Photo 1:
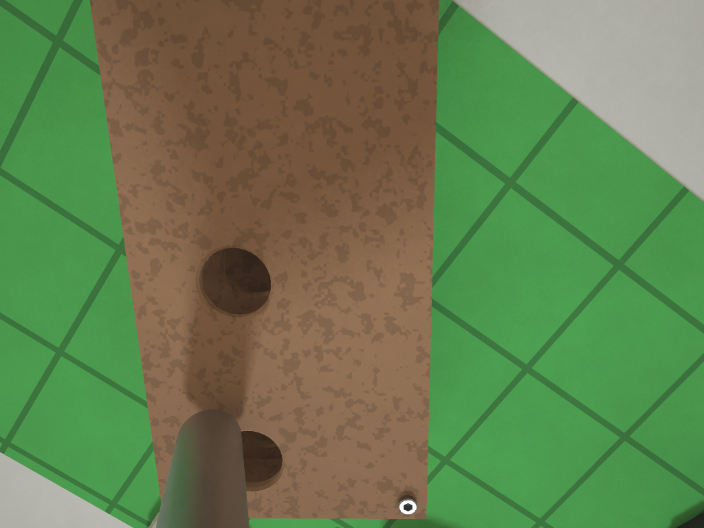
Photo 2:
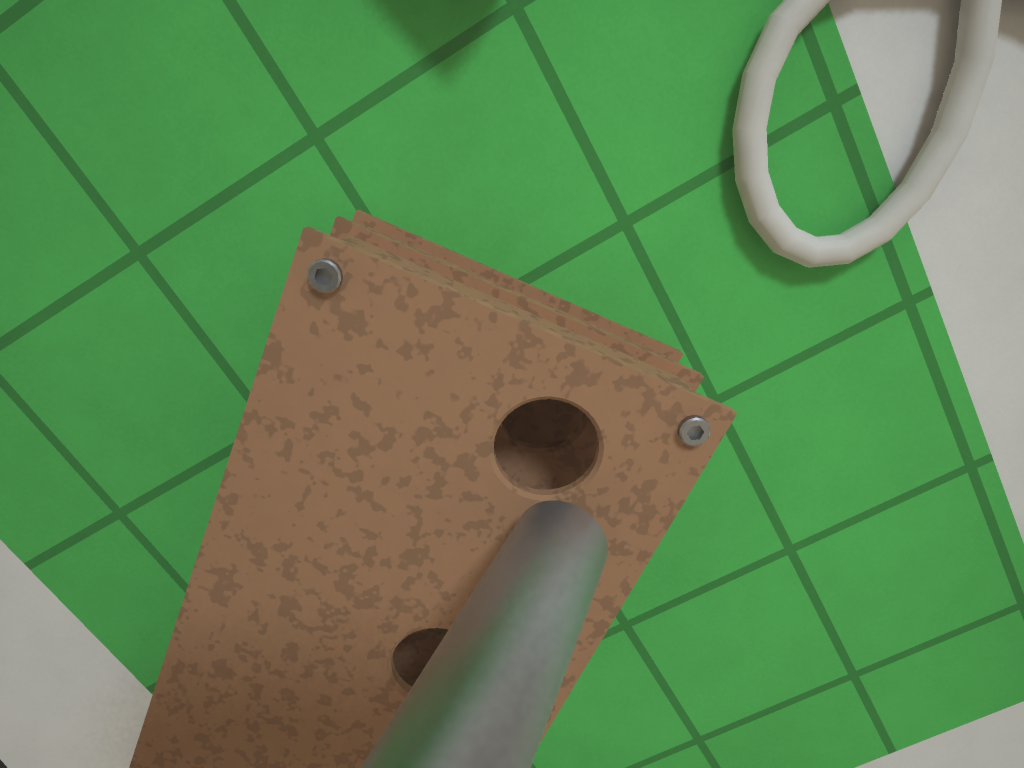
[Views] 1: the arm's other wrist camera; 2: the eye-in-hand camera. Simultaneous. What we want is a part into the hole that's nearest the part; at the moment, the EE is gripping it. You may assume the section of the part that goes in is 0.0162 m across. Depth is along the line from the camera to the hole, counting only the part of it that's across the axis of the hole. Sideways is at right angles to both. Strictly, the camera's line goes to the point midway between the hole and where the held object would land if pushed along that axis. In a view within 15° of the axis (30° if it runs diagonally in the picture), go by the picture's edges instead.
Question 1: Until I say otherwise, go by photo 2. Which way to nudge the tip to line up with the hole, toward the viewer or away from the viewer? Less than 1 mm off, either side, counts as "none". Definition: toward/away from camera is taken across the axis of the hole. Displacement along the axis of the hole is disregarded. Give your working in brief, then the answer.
Photo 2: tip at (561, 542), hole at (546, 450)
Photo 1: tip at (209, 439), hole at (249, 461)
Let g be the gap along the axis, d the offset away from photo 2's camera, and s the offset to the right in photo 2
s ≈ 0.4 mm
In photo 2 it looks 15.8 mm out along the axis: 0.43 g + 0.9 d = 15.8
In photo 1 it looks -1.7 mm out along the axis: 0.64 g - 0.46 d + 0.62 s = -1.7
Solving: g = 7.1 mm, d = 14.2 mm
So: toward

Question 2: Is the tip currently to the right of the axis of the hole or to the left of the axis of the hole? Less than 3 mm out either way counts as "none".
none

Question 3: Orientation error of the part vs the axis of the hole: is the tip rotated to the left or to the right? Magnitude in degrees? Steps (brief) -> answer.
Tip at (561, 542)
30 mm back along its center line: (497, 670)
If it were straight, that would be at (579, 677)
The difference has a component of 80.6 px to the left
At about 7.84 px/mm, that's 80.6 / 7.84 = 10.3 mm
Its rear end leans asin(10.3 / 30) = 20° that way, so its tip points to the right
So: 20° right

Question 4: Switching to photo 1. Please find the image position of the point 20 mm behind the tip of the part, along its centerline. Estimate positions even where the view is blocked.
(206, 481)

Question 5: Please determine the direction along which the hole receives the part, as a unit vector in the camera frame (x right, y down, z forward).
[0.03, -0.23, 0.97]

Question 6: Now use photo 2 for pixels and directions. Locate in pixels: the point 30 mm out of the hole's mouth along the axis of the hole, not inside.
(559, 550)

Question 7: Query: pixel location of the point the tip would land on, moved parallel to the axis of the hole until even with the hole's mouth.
(558, 520)

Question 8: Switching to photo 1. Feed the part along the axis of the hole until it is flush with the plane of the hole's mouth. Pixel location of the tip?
(218, 424)

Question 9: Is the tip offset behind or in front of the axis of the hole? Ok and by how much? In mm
7.3 mm in front

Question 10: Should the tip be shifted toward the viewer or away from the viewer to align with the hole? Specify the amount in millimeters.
7.3 mm away
